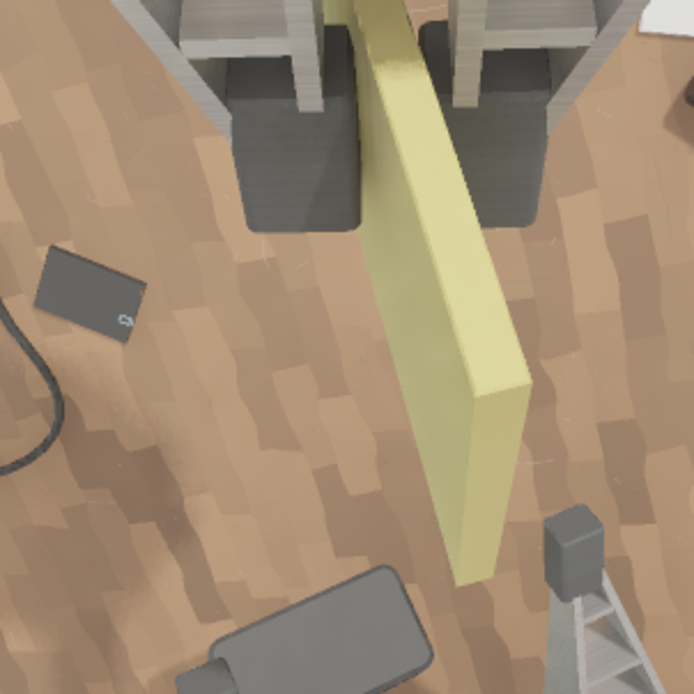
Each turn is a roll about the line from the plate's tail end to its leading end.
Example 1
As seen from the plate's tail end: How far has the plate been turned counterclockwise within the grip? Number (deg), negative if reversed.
13
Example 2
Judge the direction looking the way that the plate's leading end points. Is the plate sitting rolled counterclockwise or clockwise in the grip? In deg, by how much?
13° counterclockwise
